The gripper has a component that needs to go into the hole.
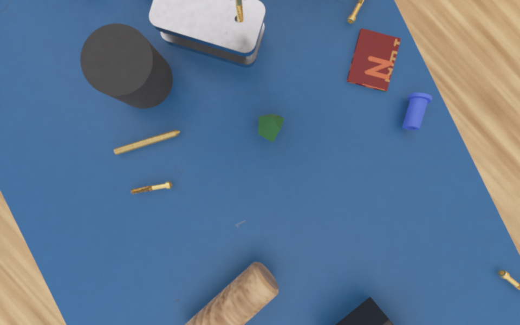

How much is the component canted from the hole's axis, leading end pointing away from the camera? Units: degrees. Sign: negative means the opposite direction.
0
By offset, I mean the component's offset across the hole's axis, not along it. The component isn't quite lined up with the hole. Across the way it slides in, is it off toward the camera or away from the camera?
toward
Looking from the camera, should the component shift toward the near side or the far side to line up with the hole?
Far side
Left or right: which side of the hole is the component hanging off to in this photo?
right
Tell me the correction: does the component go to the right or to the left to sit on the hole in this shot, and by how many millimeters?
To the left, 1.0 millimeters
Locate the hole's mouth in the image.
[238, 18]
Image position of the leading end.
[240, 19]
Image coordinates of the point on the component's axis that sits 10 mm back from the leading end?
[239, 6]
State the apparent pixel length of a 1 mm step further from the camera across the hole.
1.9
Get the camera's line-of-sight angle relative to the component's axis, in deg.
31°
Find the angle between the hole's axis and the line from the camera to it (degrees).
31°
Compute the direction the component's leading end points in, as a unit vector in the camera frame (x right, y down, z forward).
[-0.01, -0.01, 1.00]
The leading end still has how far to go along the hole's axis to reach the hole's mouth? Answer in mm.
7.5 mm
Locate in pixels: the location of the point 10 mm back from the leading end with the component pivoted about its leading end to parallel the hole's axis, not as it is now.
[238, 5]
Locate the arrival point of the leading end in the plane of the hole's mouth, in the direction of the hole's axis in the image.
[241, 28]
